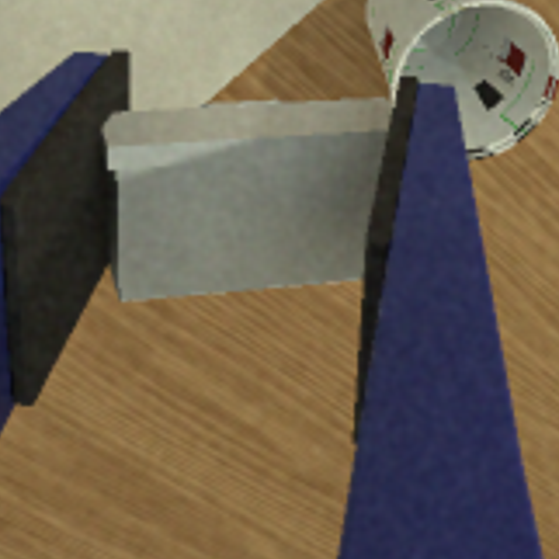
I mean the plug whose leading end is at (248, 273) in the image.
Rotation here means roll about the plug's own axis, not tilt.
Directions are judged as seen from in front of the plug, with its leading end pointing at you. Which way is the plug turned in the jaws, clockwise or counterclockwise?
clockwise
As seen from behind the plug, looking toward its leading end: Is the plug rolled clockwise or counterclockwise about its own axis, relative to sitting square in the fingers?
counterclockwise
